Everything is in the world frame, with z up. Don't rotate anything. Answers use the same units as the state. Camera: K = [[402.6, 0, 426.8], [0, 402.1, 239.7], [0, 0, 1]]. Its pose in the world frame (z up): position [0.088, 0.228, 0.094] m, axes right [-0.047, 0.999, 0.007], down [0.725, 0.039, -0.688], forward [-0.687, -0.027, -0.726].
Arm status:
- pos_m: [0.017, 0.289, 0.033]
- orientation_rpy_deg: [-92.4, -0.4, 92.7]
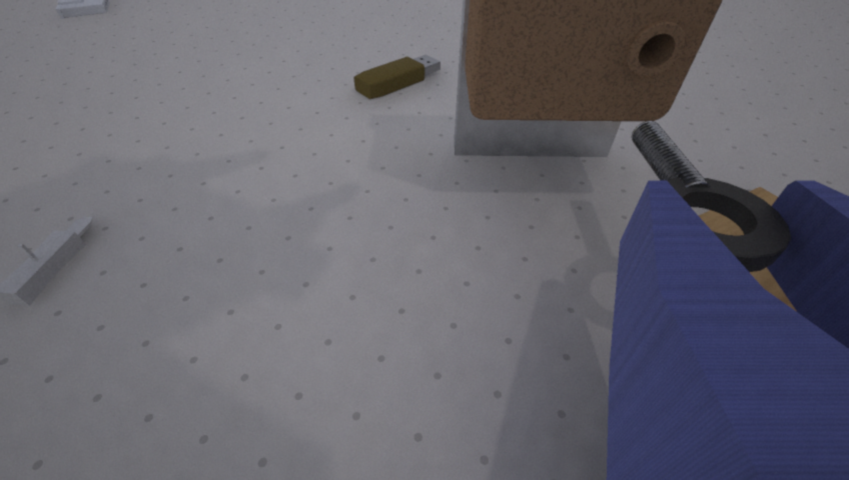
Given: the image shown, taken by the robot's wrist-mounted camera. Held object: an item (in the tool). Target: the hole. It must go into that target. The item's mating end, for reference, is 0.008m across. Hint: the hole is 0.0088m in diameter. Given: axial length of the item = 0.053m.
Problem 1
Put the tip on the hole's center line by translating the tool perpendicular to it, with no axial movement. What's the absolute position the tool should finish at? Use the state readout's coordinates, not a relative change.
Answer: [0.017, 0.284, 0.055]
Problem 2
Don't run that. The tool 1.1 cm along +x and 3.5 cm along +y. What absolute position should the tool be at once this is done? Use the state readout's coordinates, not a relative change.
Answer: [0.028, 0.324, 0.033]
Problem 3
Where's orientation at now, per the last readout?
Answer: [-92.4, -0.4, 92.7]
